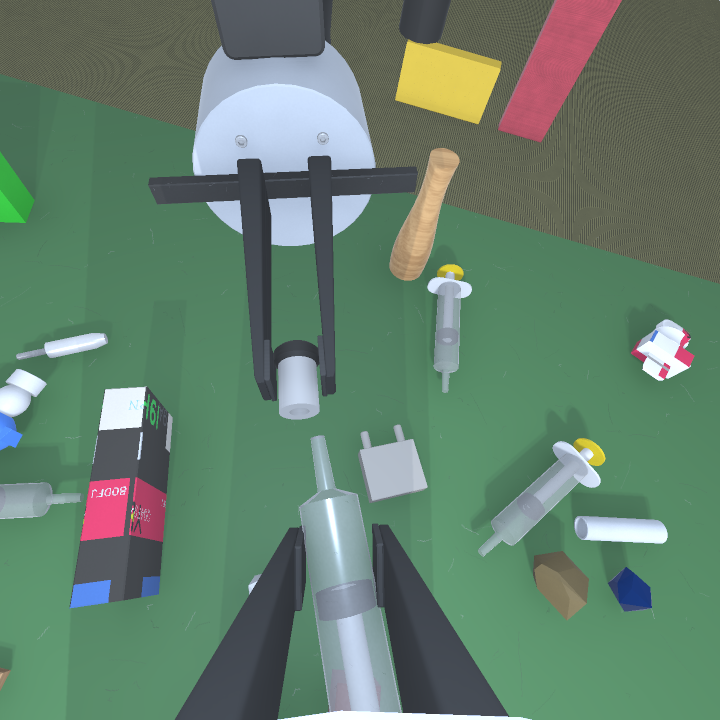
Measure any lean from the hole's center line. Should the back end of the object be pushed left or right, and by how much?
Left, 6°

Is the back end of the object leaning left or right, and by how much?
Right, 6°

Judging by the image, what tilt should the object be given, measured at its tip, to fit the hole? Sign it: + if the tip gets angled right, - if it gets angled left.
6°

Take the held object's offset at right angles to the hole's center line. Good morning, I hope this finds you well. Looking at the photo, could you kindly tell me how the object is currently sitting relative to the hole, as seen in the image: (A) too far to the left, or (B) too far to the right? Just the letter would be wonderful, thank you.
B

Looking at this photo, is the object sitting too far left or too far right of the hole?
It's sitting too far right.

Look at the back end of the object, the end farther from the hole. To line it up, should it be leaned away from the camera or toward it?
Toward it

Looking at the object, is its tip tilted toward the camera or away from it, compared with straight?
toward

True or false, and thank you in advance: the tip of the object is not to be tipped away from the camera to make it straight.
False
